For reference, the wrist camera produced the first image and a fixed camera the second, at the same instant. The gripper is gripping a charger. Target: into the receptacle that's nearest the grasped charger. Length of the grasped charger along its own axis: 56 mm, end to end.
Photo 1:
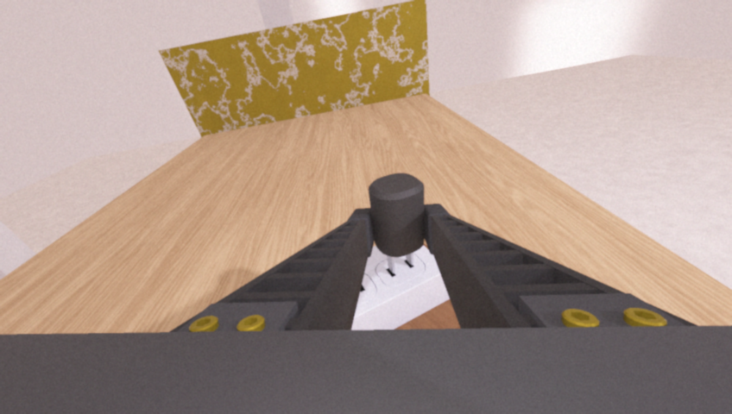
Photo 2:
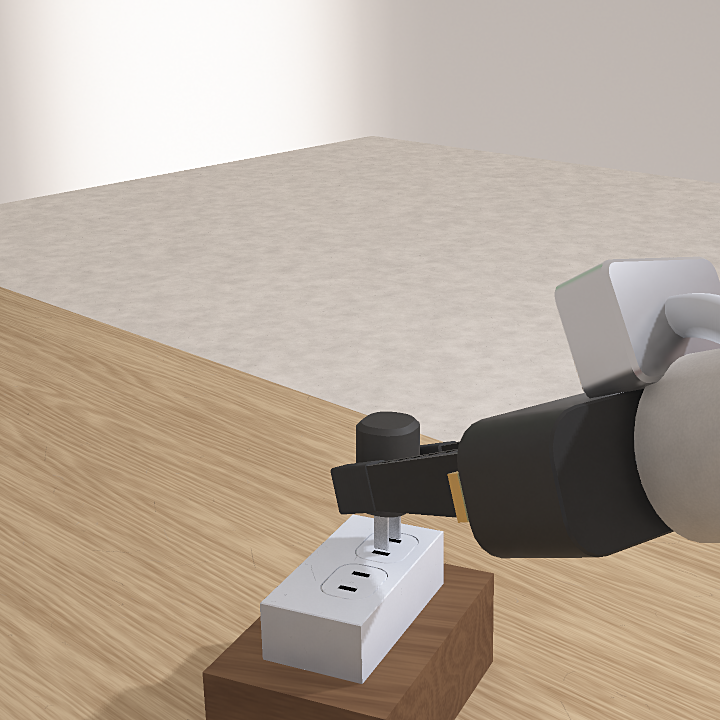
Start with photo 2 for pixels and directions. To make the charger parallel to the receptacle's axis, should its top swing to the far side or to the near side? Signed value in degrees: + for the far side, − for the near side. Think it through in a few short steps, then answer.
Bottom at [387, 543]
50 mm back along its center line: [387, 433]
If it were straight, that would be at [385, 435]
The difference has a component of 2.5 px to the far side
At about 0.92 px/mm, that's 2.5 / 0.92 = 2.7 mm
Its top leans asin(2.7 / 50) = 3° that way, so its bottom points to the near side
So: -3
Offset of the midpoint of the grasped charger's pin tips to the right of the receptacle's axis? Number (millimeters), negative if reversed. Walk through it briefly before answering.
Bottom at [387, 543], receptacle at [386, 546]
Gap along the axis ≈ 1.2 mm
Pushed straight in, it lands at [387, 546]
Its miss has a component of 0.7 px right
Scale that way ≈ 2.33 px/mm
Offset = 0.7 / 2.33 = 0.3 mm
So: 0.3
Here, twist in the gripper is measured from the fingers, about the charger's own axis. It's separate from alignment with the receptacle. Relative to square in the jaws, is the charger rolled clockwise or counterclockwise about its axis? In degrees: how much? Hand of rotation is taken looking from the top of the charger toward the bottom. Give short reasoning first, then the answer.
Across its bottom, its midline runs from [380, 542] to [394, 544]
Square in the fingers, that would run from [383, 541] to [392, 545]
So it's rolled about 28° counterclockwise
So: 28 deg counterclockwise
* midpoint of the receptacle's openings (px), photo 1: [400, 267]
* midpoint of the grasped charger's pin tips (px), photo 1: [400, 266]
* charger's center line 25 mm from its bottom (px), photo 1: [398, 232]
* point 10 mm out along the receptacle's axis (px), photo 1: [398, 255]
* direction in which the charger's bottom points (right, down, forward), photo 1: [0.11, 0.85, 0.51]
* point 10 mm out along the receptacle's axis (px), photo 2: [386, 525]
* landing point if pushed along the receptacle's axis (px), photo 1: [400, 267]
